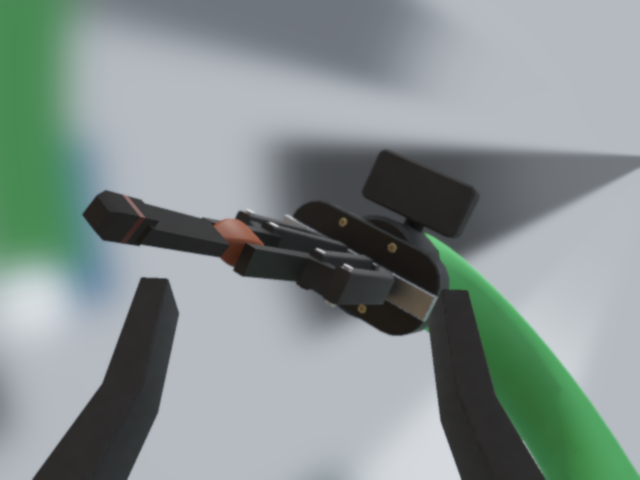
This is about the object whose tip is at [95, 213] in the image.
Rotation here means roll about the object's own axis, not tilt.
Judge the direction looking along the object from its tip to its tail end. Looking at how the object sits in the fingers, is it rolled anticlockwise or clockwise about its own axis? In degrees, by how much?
Clockwise, 15.4°
